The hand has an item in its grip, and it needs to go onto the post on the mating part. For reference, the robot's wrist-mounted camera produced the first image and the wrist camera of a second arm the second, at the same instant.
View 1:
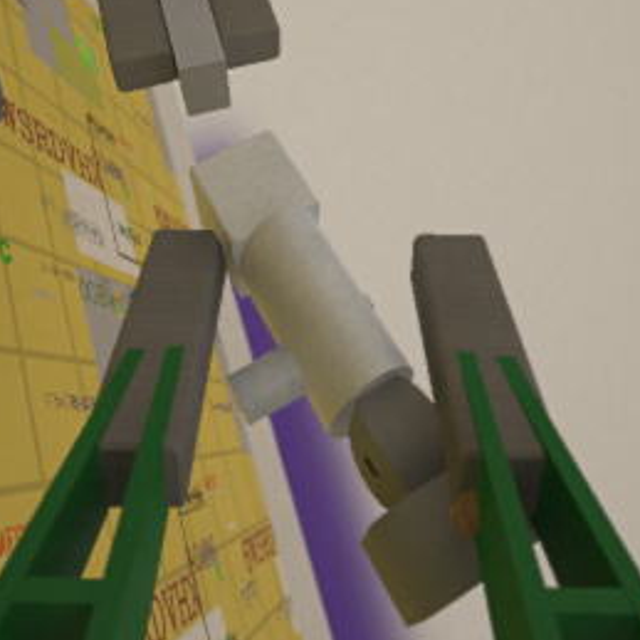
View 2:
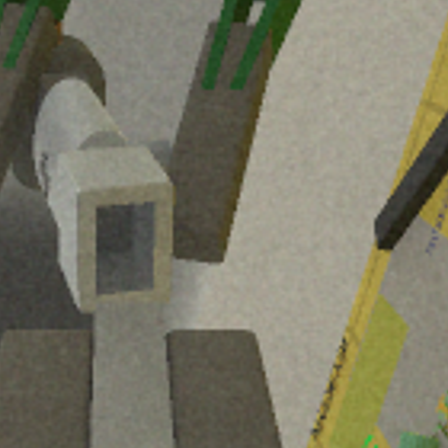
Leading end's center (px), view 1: (234, 180)
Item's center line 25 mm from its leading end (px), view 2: (88, 179)
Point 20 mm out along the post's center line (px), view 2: (126, 272)
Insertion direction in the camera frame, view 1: [-0.28, -0.80, 0.53]
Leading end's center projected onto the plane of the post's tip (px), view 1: (205, 77)
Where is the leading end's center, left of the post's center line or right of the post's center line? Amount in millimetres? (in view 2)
0.1 mm left
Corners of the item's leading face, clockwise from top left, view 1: (187, 166), (271, 127), (274, 191), (200, 228)
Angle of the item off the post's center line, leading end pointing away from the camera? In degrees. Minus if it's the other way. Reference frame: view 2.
1
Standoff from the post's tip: 21.0 mm
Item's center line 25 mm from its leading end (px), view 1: (315, 313)
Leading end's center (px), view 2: (125, 249)
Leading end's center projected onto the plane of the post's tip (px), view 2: (127, 328)
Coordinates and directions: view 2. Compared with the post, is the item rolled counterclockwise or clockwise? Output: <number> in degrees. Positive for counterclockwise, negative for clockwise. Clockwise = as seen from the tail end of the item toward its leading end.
0
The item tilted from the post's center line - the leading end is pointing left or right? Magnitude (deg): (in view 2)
13 deg right
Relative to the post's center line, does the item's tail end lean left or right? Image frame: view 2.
Left
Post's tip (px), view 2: (128, 350)
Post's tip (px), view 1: (206, 89)
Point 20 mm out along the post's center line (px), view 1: (233, 185)
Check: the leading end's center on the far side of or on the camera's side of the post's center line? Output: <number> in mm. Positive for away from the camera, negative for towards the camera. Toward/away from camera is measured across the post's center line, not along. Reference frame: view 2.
-3.2
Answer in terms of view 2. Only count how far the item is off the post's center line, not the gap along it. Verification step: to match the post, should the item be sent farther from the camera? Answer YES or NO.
YES
